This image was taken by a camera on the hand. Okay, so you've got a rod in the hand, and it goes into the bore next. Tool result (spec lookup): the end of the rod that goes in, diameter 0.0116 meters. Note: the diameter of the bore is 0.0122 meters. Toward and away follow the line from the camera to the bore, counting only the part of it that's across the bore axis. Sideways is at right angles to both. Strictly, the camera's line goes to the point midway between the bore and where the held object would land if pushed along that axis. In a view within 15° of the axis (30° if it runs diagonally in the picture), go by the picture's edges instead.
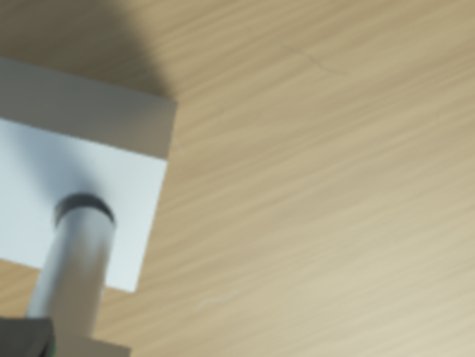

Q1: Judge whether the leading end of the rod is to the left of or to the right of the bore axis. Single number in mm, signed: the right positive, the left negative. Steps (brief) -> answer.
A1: Tip at (86, 234), bore at (83, 223)
Gap along the axis ≈ 6.3 mm
Pushed straight in, it lands at (90, 222)
Its miss has a component of 6.3 px to the right
Scale that way ≈ 4.91 px/mm
Offset = 6.3 / 4.91 = 1.3 mm
Final answer: 1.3

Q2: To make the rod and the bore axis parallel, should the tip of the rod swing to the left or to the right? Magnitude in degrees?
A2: 2° right

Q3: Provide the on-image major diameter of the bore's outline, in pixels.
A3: 60

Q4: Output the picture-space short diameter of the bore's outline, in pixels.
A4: 54

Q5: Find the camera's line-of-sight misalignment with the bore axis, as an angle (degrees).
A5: 23

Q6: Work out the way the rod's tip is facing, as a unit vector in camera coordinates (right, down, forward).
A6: [0.02, -0.31, 0.95]
